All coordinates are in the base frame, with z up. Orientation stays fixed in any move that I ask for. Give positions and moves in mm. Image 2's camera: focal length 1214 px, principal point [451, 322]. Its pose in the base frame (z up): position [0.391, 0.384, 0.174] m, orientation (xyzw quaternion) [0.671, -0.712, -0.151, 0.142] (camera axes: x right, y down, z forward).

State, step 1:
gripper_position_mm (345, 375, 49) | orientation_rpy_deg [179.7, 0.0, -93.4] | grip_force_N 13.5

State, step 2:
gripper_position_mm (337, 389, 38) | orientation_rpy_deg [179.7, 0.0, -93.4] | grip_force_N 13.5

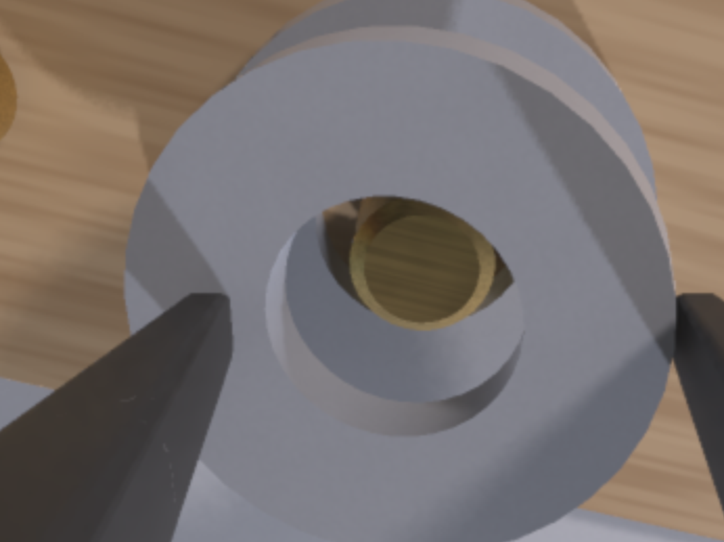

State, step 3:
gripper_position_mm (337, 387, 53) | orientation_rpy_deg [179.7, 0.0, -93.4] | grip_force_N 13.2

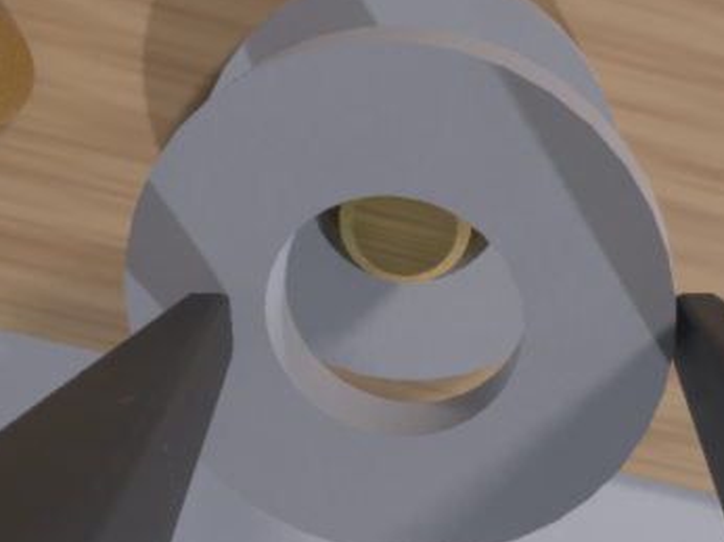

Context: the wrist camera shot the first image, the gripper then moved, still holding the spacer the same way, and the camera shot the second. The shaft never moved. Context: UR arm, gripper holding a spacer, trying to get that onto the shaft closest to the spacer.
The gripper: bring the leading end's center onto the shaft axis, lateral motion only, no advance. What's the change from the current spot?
(1, 1, 0)

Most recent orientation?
[179.7, 0.0, -93.4]

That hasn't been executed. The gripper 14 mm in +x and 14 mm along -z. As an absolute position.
(351, 387, 39)
